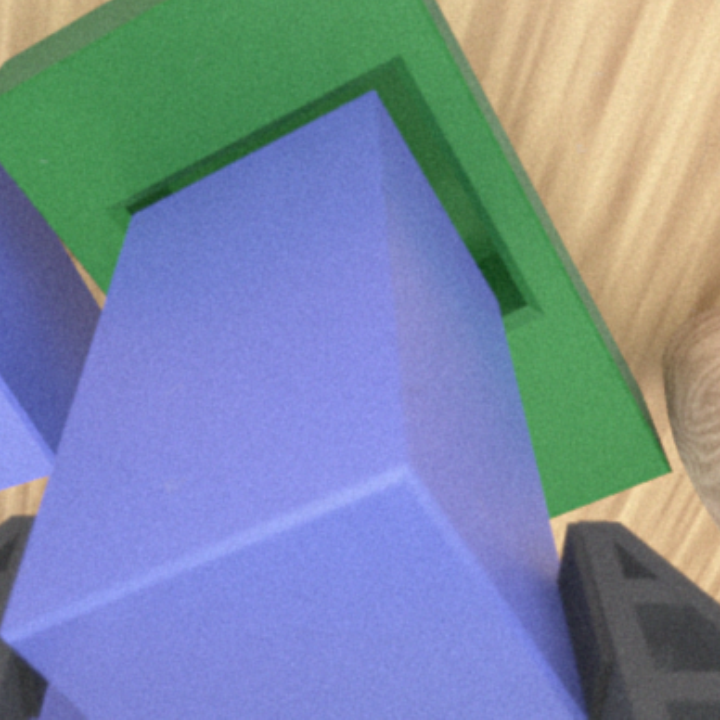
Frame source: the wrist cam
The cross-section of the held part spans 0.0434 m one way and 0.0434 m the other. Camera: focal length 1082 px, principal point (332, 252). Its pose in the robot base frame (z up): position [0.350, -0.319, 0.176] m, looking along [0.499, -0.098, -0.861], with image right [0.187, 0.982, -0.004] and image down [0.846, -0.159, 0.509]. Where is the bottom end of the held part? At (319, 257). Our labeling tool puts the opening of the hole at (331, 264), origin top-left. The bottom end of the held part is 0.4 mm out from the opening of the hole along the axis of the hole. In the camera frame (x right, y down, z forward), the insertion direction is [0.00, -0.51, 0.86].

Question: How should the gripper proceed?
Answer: Move the held part 2.0 mm right. Then guide it straight in.

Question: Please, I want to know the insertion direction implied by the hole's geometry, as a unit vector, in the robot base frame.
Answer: [0.00, 0.00, -1.00]

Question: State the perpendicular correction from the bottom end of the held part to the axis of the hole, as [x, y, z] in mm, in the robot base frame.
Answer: [1.9, 1.6, 0.0]

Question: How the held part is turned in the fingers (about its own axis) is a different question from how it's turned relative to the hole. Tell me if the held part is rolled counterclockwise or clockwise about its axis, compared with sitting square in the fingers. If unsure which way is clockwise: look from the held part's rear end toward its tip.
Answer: Counterclockwise

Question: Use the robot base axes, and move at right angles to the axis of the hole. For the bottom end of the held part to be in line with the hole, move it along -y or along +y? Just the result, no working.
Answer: +y

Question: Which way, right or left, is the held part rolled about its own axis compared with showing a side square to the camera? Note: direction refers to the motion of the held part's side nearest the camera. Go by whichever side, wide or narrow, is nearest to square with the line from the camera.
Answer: Left

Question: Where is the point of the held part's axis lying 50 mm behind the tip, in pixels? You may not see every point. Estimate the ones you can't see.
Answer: (316, 468)

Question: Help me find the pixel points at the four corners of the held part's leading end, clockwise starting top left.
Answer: (140, 214), (371, 94), (490, 297), (275, 394)

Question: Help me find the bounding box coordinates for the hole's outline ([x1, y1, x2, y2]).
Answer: [122, 71, 530, 422]

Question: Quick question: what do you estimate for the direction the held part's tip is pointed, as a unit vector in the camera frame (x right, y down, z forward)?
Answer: [0.00, -0.52, 0.86]

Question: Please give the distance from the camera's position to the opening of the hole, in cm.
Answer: 17.7 cm

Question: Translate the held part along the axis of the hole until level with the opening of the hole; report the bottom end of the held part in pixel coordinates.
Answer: (319, 255)

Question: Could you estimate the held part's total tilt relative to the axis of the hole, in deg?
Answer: 1°
